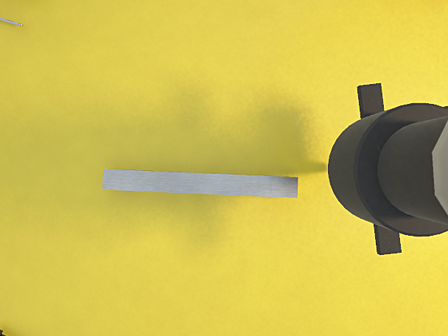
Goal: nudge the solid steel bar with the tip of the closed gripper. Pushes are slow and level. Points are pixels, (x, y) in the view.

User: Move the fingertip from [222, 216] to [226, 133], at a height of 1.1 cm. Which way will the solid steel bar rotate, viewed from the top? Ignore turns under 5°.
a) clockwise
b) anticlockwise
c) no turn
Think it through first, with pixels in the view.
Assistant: In the view, it goes mostly up.
The center of mass is at [200, 183].
The push's line passes right of the center of mass.
Pushing up, right of the center of mass, turns it counterclockwise.
Answer: b
